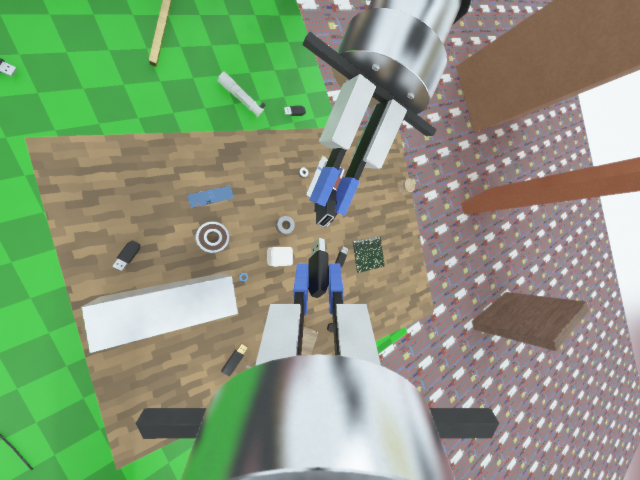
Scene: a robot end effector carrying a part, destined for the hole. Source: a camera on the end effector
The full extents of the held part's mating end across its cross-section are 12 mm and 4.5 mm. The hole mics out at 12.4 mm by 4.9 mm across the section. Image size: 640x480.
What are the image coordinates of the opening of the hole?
(325, 220)
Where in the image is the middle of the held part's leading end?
(317, 242)
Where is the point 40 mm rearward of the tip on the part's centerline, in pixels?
(318, 292)
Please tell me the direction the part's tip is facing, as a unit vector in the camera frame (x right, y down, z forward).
[-0.01, -0.80, 0.60]
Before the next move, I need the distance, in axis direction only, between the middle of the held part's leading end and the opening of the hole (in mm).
19.7 mm
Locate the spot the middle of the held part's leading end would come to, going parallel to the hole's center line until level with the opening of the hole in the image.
(318, 222)
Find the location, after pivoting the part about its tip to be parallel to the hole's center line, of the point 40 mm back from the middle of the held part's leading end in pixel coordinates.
(317, 292)
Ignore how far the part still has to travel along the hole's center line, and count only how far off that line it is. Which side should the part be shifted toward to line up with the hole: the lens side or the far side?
the lens side
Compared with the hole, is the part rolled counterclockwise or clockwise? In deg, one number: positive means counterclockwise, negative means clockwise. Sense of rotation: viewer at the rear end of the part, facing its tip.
+3
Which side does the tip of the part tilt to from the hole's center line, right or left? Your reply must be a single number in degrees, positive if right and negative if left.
-1
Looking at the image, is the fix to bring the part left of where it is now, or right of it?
The fix is to bring it right.
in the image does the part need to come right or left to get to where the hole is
right
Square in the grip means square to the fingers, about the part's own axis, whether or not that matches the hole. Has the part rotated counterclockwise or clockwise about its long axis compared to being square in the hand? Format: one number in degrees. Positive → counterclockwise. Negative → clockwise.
-30
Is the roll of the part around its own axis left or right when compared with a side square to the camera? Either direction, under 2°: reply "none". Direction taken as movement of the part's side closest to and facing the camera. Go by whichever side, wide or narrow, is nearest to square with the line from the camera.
right
